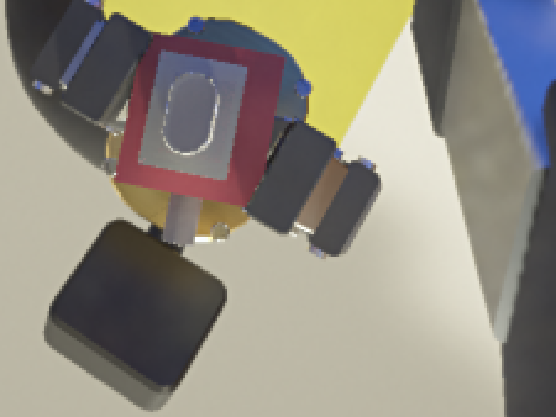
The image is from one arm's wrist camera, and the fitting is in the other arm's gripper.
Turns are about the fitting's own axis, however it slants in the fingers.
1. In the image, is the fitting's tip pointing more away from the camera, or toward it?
toward
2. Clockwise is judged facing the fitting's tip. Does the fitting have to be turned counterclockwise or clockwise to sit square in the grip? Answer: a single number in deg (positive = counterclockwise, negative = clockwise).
-19.5
